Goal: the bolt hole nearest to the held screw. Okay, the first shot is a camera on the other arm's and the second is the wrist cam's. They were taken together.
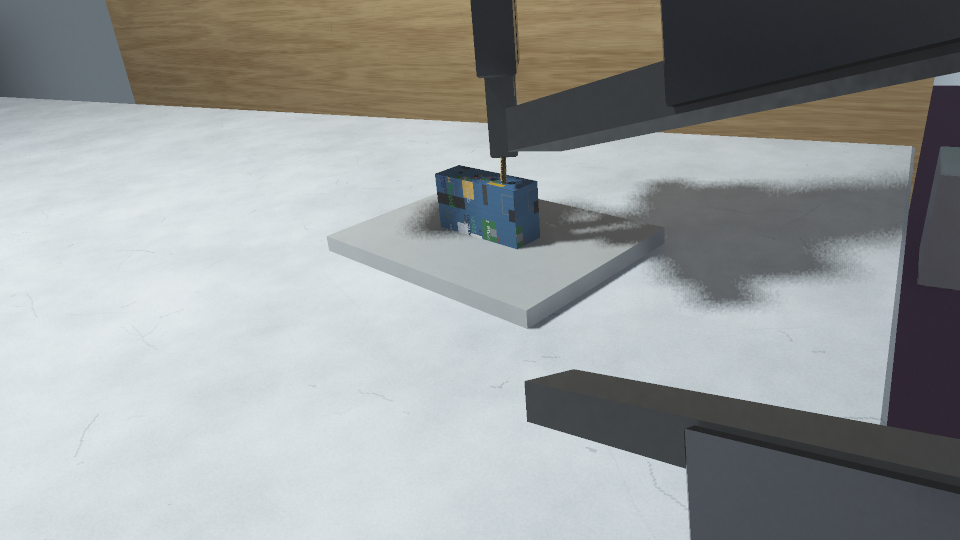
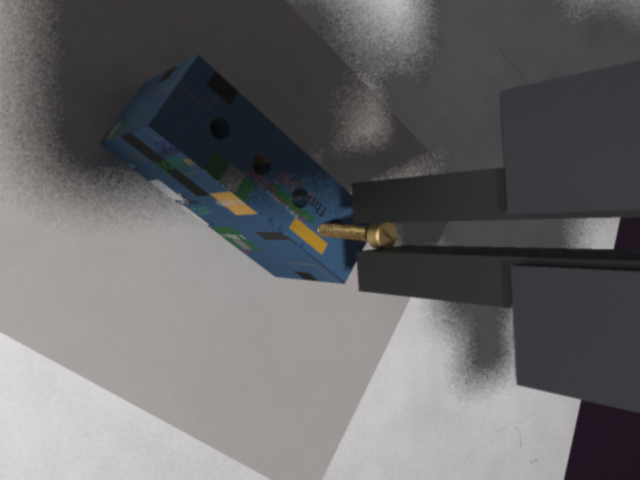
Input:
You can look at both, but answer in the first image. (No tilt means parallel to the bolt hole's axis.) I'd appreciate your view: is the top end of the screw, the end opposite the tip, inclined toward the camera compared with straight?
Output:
Yes
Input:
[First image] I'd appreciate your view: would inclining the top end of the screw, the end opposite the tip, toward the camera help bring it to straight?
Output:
No
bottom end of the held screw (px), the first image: x=503, y=182
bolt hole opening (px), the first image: x=511, y=183
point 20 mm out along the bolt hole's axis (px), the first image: x=508, y=143
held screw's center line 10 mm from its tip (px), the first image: x=503, y=163
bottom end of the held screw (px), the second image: x=322, y=229
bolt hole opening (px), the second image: x=336, y=228
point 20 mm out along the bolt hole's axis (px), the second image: x=395, y=227
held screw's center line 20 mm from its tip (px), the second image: x=386, y=235
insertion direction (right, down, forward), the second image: [-0.58, -0.01, 0.82]
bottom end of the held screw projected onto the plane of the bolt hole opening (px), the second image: x=321, y=229
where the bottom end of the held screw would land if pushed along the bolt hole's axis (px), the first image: x=503, y=183
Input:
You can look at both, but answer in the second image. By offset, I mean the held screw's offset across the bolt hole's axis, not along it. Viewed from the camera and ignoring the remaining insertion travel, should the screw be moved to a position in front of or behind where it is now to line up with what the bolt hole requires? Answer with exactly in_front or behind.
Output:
behind
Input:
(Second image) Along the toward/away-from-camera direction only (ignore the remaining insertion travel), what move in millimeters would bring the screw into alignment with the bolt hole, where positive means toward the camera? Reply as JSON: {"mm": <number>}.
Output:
{"mm": -3.9}
